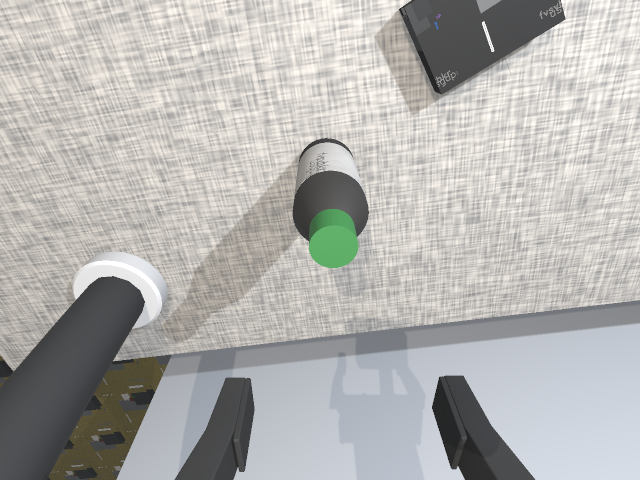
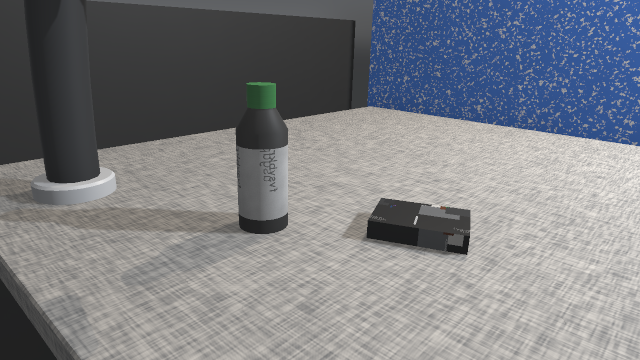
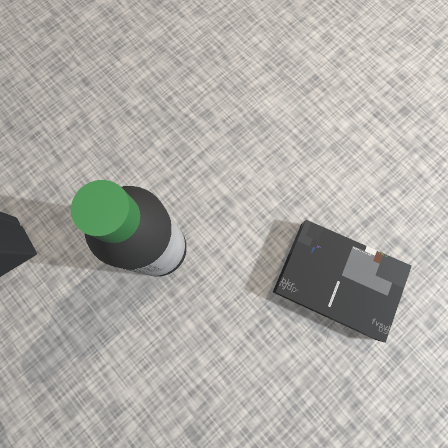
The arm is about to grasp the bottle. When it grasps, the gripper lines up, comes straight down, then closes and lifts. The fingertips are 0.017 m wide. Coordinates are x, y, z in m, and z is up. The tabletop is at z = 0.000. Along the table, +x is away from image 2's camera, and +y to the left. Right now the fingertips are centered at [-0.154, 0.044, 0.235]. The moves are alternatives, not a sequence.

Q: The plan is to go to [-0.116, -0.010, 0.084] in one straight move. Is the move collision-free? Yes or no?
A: Yes

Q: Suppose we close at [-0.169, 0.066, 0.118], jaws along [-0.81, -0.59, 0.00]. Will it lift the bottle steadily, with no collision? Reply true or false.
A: false
